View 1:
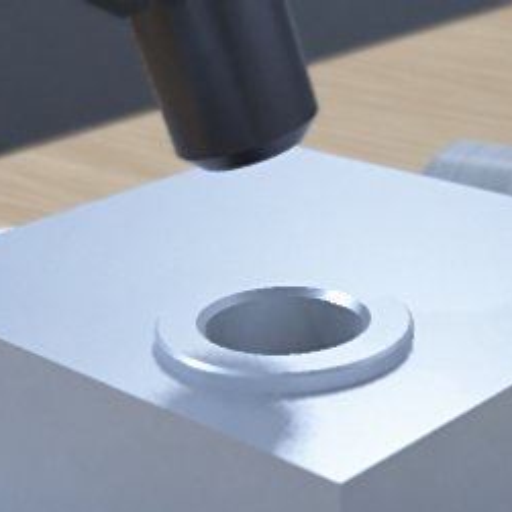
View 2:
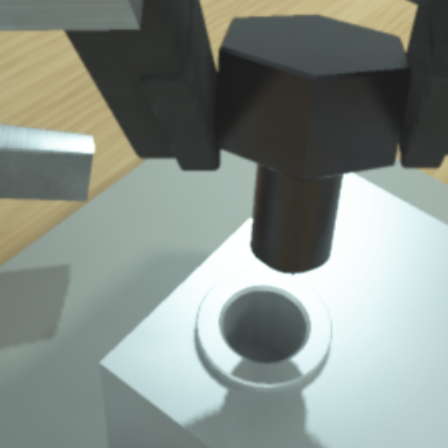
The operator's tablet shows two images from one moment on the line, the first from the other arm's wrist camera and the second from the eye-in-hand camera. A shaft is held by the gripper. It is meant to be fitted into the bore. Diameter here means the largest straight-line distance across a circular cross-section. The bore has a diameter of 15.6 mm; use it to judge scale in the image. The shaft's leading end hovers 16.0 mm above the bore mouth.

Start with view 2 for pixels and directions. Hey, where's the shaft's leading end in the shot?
(289, 256)
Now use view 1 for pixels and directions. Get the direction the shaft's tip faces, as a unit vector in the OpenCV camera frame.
[0.30, 0.84, 0.45]
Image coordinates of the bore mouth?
(283, 318)
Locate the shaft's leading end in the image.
(253, 150)
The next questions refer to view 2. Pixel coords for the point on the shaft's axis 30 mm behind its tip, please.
(309, 95)
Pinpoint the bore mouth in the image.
(265, 322)
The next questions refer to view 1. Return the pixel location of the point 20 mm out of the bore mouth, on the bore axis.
(276, 115)
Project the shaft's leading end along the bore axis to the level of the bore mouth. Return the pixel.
(260, 308)
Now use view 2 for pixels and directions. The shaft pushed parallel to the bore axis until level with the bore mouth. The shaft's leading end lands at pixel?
(278, 311)
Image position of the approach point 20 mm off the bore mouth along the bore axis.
(277, 253)
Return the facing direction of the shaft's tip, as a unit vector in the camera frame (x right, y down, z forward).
[-0.11, 0.89, 0.45]
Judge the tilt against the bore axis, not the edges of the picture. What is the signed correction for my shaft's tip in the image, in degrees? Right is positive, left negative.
-3°
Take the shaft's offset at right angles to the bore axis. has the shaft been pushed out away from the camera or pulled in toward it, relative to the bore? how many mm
pushed out away from the camera, 3.0 mm
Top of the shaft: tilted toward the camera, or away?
Away
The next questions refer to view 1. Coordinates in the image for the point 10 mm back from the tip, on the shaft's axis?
(219, 46)
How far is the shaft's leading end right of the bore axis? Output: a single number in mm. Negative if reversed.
-2.2
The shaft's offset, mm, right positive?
-2.2 mm
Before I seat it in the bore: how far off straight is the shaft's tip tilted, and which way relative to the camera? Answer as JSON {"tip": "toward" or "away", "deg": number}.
{"tip": "toward", "deg": 2}
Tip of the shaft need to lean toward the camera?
No
